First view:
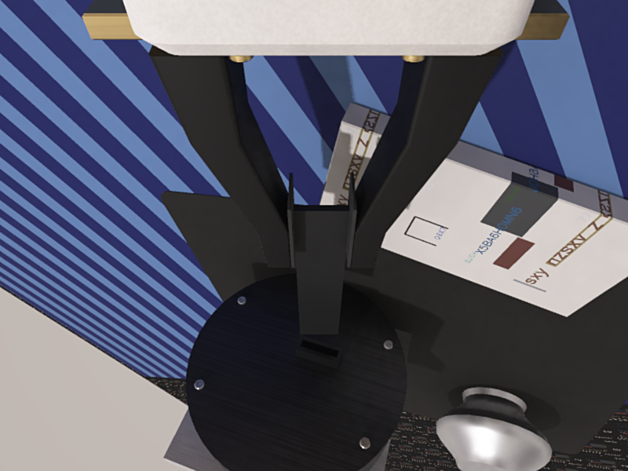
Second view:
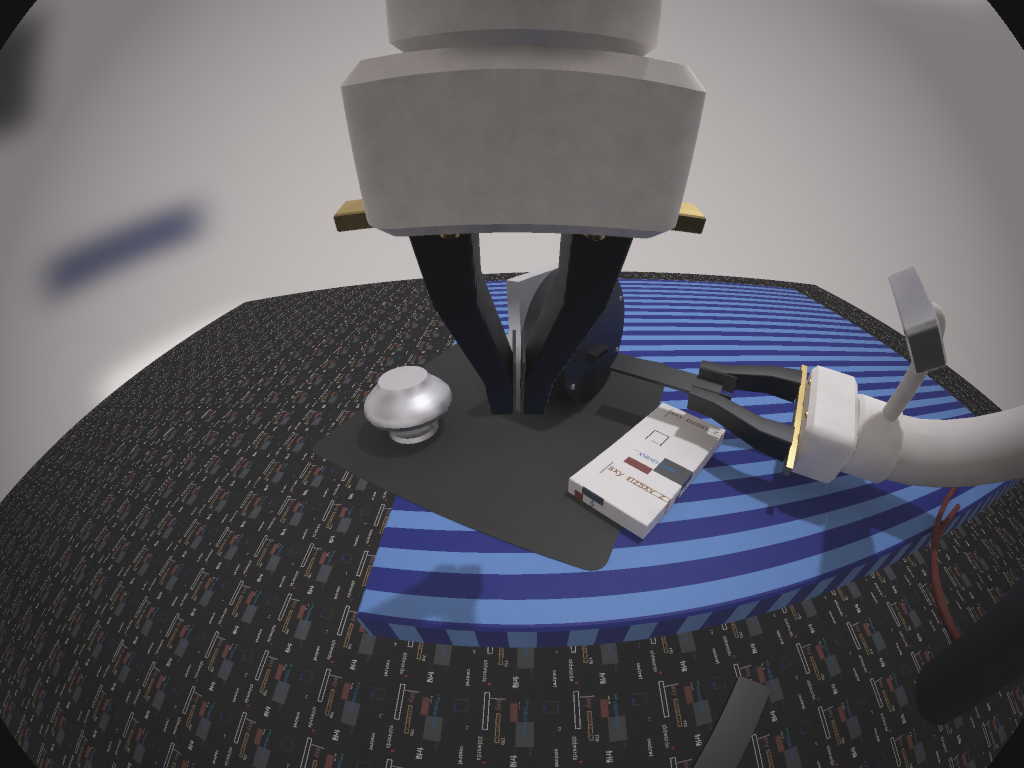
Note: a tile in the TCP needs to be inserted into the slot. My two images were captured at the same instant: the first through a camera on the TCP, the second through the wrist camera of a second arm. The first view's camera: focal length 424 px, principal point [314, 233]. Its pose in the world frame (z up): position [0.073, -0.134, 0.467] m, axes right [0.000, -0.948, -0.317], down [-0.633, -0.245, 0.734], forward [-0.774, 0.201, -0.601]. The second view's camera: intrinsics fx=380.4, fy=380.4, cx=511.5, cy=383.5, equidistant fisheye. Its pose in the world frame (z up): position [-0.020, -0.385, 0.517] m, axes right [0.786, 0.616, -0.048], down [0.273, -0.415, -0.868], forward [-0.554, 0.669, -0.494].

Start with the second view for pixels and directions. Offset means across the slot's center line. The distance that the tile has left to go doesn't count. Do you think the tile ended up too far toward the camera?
No
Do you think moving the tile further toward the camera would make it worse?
No
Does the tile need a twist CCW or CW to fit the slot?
It needs an 18° twist CW.
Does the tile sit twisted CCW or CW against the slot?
It sits twisted 18° CCW.
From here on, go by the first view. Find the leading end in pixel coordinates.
[319, 331]
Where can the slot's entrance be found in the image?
[319, 348]
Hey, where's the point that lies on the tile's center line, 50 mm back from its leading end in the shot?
[320, 280]
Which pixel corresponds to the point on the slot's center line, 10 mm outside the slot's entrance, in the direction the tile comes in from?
[319, 340]
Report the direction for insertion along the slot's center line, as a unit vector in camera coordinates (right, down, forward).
[0.00, 0.63, 0.77]
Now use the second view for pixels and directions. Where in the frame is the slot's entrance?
[602, 354]
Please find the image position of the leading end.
[614, 361]
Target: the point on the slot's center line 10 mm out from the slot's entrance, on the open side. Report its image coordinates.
[612, 357]
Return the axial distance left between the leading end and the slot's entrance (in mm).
11 mm
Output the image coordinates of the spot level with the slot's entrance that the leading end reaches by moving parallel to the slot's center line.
[603, 358]
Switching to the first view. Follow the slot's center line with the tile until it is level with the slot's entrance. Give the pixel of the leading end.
[318, 340]
